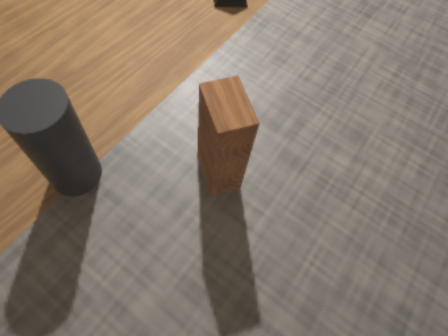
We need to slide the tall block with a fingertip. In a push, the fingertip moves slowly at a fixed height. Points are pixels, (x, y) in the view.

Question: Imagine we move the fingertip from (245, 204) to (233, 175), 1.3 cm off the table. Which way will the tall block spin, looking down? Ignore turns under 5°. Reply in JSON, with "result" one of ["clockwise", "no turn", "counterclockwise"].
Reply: {"result": "counterclockwise"}
